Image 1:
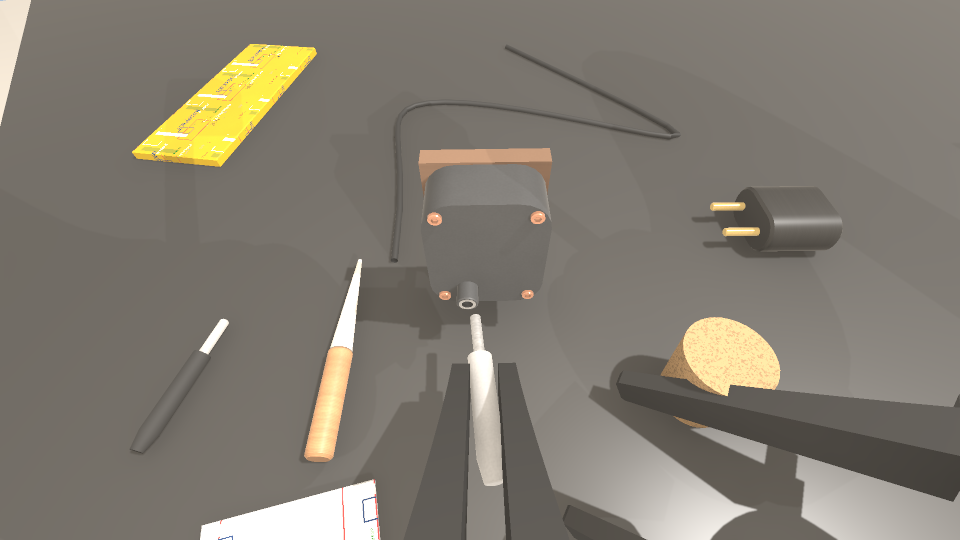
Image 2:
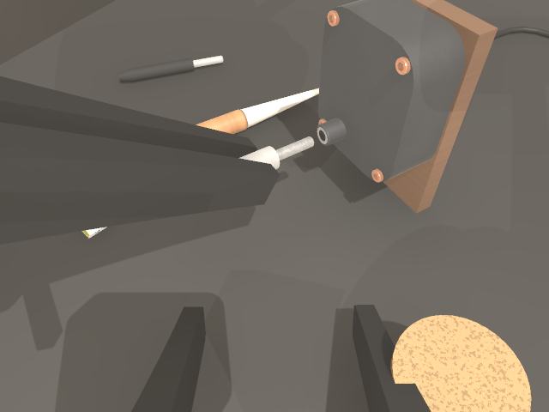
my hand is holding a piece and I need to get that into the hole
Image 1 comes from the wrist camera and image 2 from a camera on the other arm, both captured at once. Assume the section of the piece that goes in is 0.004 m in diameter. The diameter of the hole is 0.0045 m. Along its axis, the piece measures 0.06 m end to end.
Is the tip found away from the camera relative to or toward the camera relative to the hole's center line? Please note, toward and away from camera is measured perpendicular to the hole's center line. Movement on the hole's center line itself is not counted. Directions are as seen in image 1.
toward

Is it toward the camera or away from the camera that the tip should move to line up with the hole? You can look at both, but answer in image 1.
away

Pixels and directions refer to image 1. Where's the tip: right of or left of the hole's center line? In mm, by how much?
right, 3.1 mm

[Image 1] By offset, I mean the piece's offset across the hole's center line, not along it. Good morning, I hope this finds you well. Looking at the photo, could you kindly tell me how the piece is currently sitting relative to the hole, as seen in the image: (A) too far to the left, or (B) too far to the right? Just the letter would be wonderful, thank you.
B

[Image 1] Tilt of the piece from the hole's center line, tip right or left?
left

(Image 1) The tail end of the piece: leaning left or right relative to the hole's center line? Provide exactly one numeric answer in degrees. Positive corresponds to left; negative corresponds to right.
-5

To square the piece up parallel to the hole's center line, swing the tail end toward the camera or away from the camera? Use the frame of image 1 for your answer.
away
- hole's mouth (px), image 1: (467, 304)
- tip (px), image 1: (475, 316)
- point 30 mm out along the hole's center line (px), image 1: (466, 375)
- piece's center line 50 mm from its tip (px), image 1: (489, 448)
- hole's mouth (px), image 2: (322, 135)
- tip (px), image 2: (311, 141)
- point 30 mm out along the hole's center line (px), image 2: (254, 163)
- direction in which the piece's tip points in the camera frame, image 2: [0.81, -0.39, 0.45]
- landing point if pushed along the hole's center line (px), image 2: (327, 134)
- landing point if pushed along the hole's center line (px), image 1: (475, 300)
